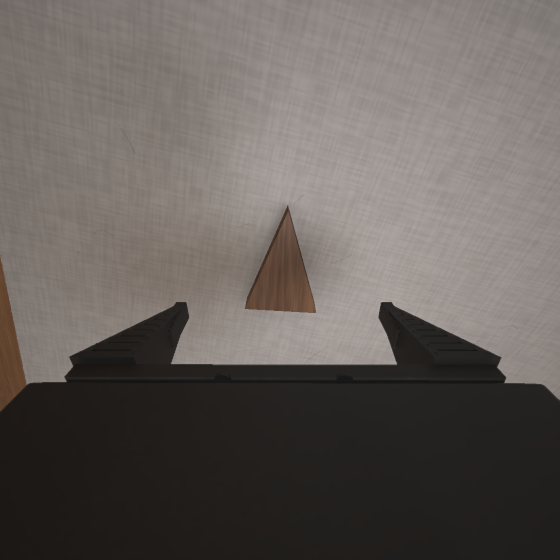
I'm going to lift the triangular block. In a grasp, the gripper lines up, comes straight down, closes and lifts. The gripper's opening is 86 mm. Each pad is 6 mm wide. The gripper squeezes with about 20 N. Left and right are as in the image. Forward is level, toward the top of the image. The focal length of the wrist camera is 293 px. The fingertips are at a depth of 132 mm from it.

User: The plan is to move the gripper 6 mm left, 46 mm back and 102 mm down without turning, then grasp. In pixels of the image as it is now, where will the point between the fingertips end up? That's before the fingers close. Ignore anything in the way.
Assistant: [275, 288]

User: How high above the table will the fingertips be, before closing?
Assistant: 8 mm

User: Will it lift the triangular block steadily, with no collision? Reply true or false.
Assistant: true
